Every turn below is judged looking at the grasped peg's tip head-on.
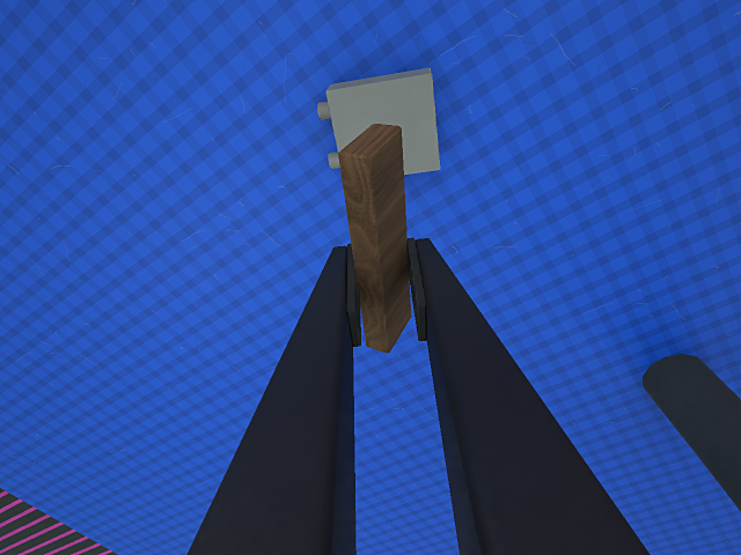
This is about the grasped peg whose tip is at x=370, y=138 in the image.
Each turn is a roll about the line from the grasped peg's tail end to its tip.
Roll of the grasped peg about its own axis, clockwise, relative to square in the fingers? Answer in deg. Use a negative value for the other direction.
29
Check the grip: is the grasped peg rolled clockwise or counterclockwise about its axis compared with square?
Clockwise
